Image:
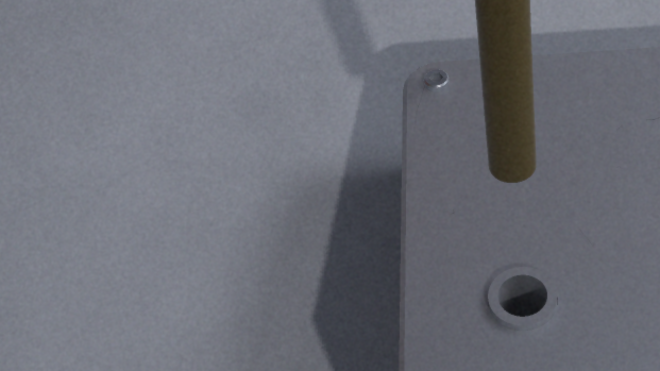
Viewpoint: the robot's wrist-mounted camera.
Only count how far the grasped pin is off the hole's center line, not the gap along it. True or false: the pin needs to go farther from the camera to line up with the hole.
True
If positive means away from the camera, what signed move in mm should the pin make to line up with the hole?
+2.8 mm
